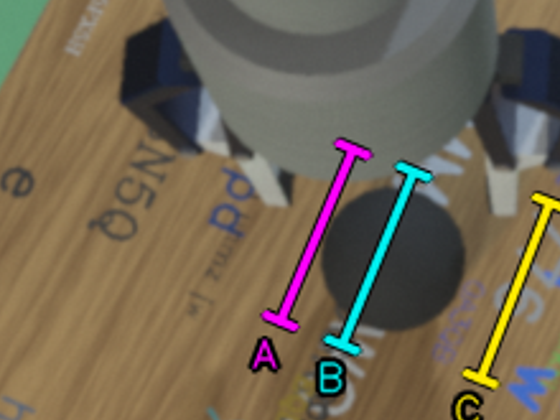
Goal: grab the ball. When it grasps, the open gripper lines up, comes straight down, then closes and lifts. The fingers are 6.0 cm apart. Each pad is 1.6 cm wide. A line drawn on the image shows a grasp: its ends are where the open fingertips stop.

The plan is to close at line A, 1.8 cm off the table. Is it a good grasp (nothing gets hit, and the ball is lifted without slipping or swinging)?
No.
